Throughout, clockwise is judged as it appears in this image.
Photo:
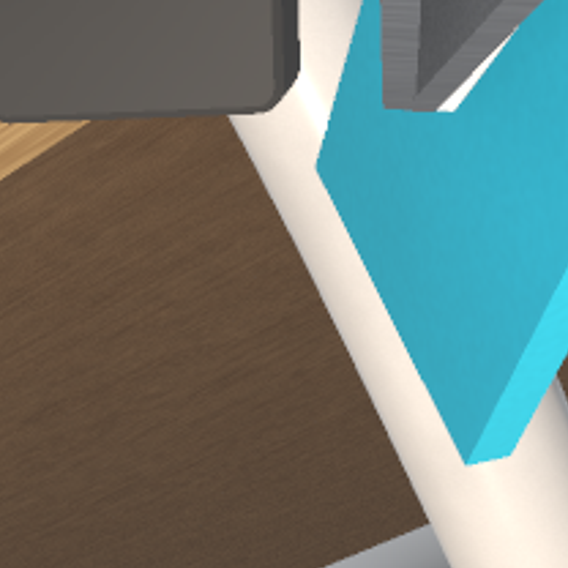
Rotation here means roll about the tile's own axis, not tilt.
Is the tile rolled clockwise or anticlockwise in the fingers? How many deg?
Anticlockwise, 15°

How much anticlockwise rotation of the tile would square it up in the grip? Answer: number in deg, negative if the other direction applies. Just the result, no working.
-15
